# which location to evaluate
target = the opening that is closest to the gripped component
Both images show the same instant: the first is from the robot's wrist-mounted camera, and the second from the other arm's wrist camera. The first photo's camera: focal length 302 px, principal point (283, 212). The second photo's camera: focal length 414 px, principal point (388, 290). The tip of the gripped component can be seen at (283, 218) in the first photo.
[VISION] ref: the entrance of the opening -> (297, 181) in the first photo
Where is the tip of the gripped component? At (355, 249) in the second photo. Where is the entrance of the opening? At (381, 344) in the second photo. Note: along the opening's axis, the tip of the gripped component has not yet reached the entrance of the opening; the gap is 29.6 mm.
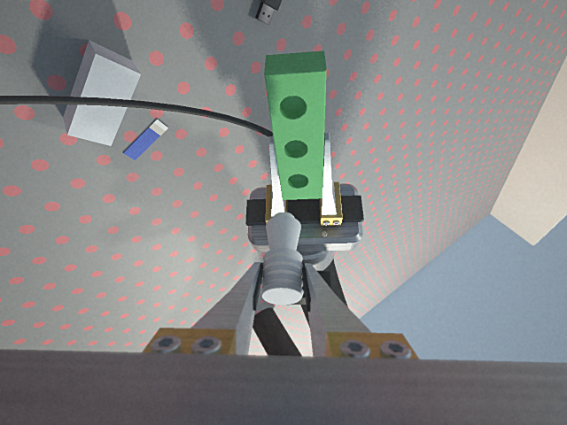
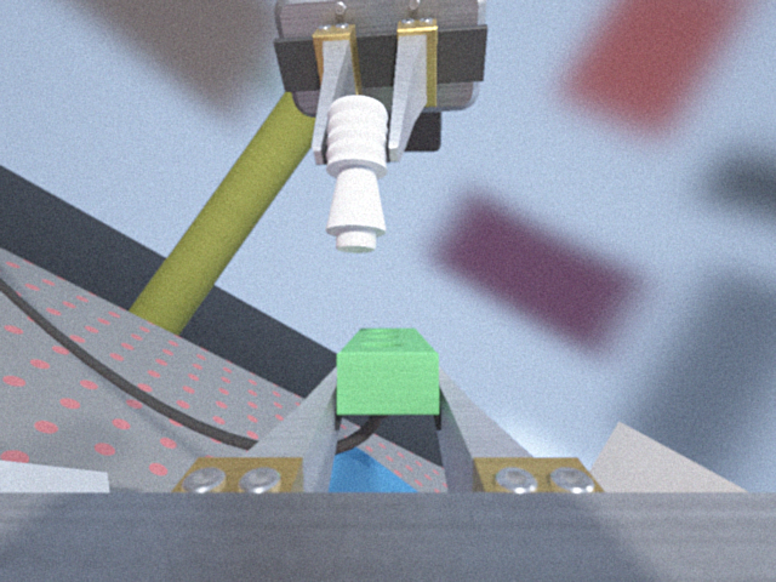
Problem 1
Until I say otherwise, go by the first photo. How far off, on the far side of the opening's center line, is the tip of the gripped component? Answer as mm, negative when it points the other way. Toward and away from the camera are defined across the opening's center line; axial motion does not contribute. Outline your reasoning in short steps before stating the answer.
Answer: The first photo: tip at (283, 218), opening at (297, 181)
The second photo: tip at (355, 249), opening at (381, 344)
Let g be the gap along the axis, d the offset away from the first photo's camera, and s the offset to the right in the first photo
s ≈ -8.4 mm
In the first photo it looks 20.5 mm out along the axis: 0.76 g + 0.65 d + 0.02 s = 20.5
In the second photo it looks 29.8 mm out along the axis: 0.99 g - 0.11 d - 0.01 s = 29.8
Solving: g = 29.7 mm, d = -2.9 mm
Answer: -2.9
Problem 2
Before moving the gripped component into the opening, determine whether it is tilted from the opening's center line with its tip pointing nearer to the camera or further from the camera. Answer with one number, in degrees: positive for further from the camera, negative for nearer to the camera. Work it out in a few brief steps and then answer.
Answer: If it were straight, the gripped component would be seen about 56° from end-on
It's seen about 51° from end-on
Its tail end leans 56 - 51 = 5° nearer to the camera, so its tip points further from the camera
Answer: 5
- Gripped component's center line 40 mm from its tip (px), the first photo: (282, 285)
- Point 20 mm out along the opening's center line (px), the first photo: (298, 207)
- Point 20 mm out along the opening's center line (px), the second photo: (381, 279)
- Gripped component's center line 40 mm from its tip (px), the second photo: (357, 128)
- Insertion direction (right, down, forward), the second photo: [0.00, 1.00, -0.02]
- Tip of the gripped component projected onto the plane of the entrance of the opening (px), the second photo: (355, 343)
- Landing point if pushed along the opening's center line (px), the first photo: (284, 178)
